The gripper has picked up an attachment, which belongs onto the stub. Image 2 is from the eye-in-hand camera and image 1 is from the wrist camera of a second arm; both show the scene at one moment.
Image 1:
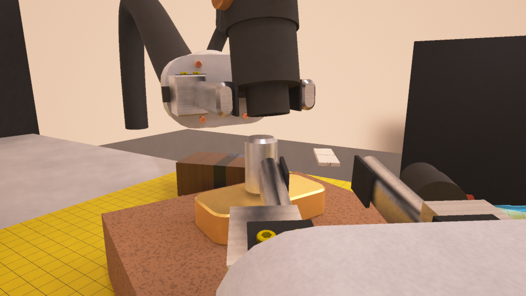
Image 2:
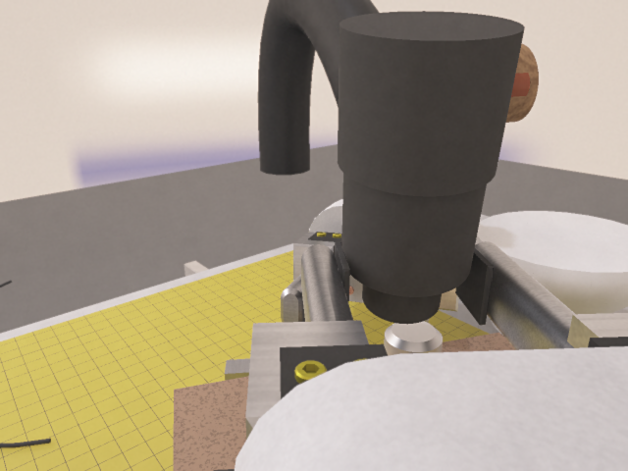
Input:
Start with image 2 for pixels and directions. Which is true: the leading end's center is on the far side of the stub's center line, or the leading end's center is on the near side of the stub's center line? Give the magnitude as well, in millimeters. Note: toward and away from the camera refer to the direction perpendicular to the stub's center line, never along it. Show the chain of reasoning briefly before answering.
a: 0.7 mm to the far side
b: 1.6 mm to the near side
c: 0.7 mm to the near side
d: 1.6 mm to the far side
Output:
Image 2: leading end at [400, 298], stub at [413, 330]
Image 1: leading end at [268, 115], stub at [261, 136]
Let g be the gap along the axis, d the offset away from image 2's camera, and s the offset to the right in image 2
s ≈ -4.2 mm
In image 2 it looks 8.7 mm out along the axis: 0.86 g + 0.51 d + 0.01 s = 8.7
In image 1 it looks 11.3 mm out along the axis: 0.98 g - 0.18 d - 0.03 s = 11.3
Solving: g = 11.1 mm, d = -1.6 mm
Final answer: b
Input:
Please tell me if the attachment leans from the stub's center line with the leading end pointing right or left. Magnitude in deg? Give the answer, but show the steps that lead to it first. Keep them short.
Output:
Leading end at [400, 298]
50 mm back along its center line: [417, 134]
If it were straight, that would be at [407, 124]
The difference has a component of 10.7 px right
At about 4.13 px/mm, that's 10.7 / 4.13 = 2.6 mm
Its rear end leans asin(2.6 / 50) = 3° that way, so its leading end points left
Final answer: Left, 3°
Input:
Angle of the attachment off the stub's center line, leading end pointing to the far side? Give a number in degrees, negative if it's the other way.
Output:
11
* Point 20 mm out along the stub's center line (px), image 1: [261, 97]
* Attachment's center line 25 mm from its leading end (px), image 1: [264, 66]
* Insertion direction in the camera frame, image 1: [0.00, 0.98, 0.22]
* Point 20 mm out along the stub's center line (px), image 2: [416, 269]
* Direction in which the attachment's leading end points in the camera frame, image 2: [0.01, 0.86, 0.52]
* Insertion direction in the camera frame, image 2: [0.03, 0.94, 0.34]
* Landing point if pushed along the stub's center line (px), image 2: [399, 331]
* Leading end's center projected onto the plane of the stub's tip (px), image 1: [268, 136]
